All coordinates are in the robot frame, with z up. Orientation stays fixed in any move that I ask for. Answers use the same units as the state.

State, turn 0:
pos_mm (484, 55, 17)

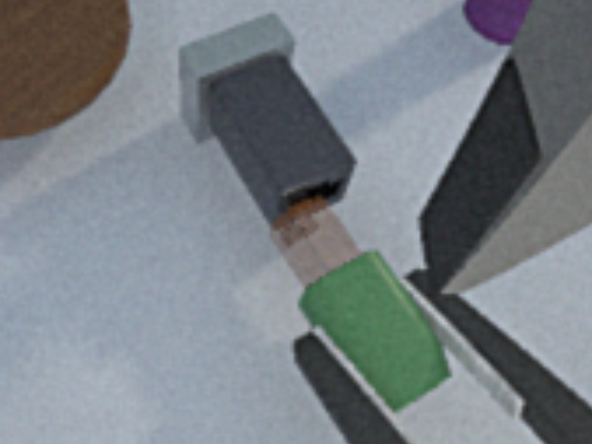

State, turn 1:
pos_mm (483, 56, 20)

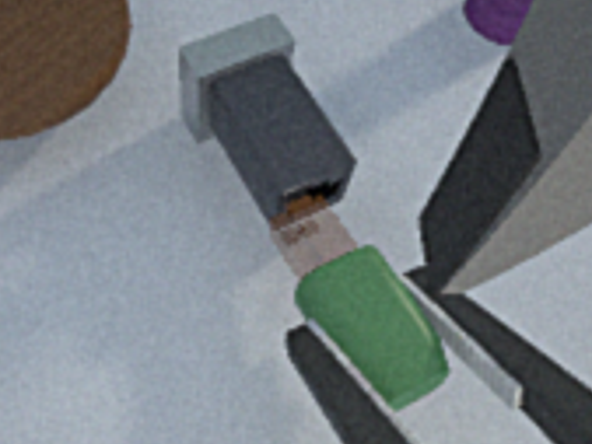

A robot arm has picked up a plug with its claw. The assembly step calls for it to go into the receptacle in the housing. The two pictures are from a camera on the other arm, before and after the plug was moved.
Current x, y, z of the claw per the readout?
(483, 56, 20)
